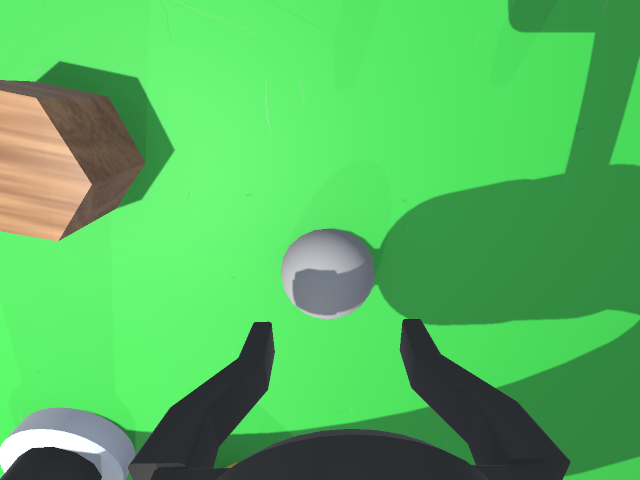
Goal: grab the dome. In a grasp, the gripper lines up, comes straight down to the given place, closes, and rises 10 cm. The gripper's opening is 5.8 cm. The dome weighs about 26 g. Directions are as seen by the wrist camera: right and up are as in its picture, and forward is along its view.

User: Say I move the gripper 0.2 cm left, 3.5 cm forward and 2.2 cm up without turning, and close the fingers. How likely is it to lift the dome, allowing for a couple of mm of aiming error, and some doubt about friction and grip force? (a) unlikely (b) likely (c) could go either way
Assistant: c
